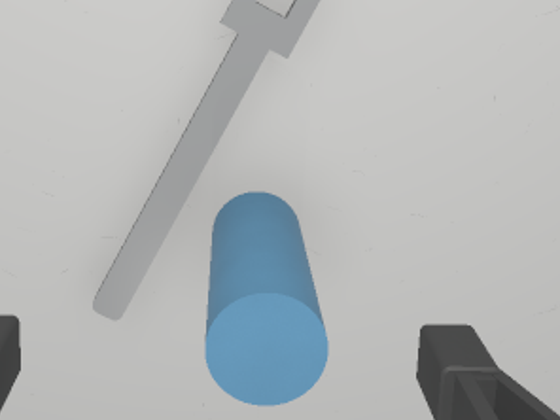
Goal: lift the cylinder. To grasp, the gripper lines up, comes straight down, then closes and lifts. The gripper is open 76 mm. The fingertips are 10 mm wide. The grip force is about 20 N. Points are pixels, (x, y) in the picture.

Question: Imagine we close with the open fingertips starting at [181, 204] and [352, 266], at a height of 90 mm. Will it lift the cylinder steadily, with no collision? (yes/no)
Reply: no
